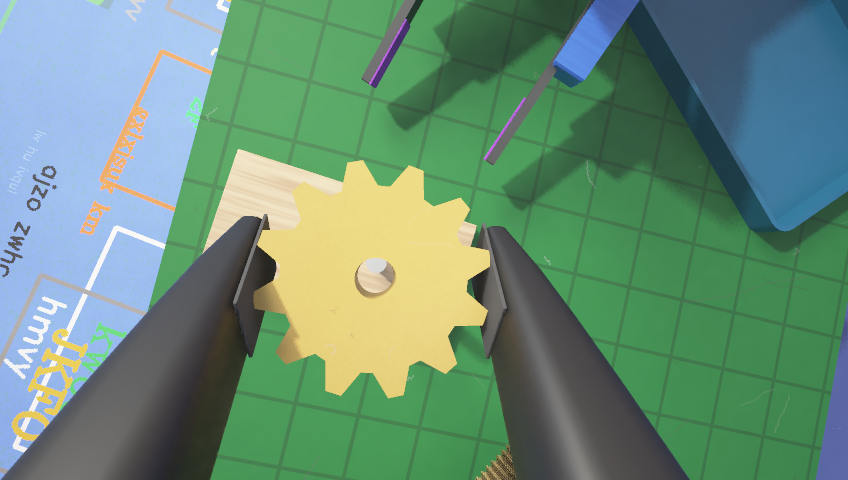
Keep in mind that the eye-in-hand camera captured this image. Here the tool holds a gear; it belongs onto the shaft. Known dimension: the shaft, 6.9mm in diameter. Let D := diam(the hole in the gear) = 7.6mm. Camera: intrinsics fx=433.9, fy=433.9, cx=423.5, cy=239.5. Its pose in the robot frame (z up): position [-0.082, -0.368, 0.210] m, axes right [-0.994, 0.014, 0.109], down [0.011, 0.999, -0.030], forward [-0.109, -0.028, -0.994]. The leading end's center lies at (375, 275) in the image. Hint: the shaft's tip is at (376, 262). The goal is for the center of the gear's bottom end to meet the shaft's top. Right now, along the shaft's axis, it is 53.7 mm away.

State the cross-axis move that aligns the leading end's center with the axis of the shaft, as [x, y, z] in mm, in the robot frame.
[-0.1, -1.4, 0.0]
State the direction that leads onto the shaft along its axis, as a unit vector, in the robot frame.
[0.00, 0.00, -1.00]
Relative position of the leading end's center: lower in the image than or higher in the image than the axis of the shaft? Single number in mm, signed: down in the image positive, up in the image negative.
1
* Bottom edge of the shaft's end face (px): (376, 273)
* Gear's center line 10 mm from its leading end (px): (375, 277)
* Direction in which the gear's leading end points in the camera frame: [-0.11, 0.03, 0.99]
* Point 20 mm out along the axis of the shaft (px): (376, 264)
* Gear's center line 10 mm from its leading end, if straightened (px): (375, 277)
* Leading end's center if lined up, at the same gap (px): (376, 268)
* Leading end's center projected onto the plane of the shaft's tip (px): (375, 266)
